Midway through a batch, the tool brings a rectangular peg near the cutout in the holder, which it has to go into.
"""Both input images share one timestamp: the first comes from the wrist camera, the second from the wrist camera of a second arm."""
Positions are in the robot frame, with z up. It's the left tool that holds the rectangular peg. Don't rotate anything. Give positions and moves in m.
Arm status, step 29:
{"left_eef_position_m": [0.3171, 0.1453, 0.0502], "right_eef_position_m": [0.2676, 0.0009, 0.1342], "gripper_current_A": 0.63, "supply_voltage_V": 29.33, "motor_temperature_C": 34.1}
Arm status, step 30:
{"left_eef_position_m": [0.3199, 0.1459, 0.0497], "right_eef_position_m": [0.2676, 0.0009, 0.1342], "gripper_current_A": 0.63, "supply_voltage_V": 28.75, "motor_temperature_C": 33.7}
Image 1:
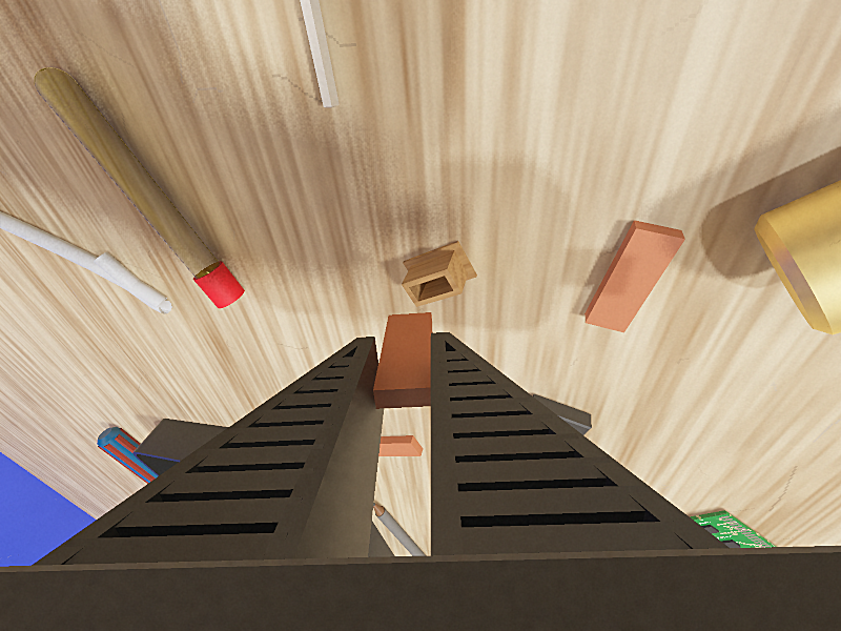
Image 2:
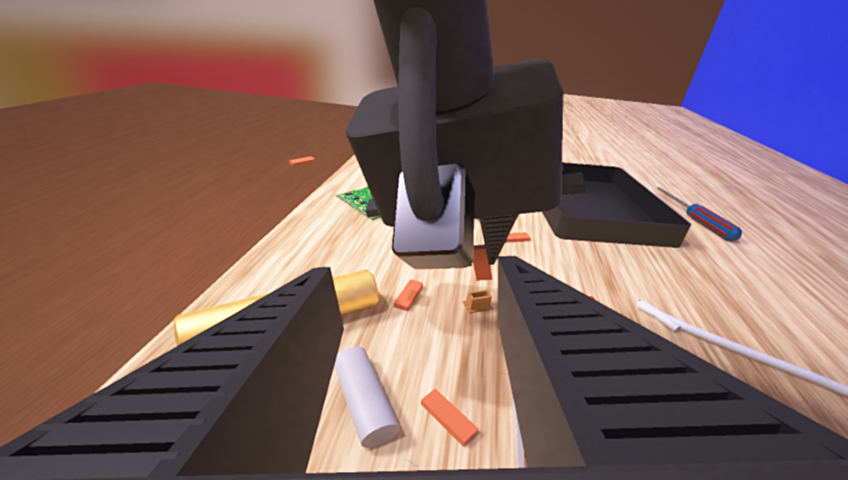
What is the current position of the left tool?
[0.3199, 0.1459, 0.0497]
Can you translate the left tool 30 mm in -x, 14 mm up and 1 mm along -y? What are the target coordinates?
[0.2899, 0.1449, 0.0637]
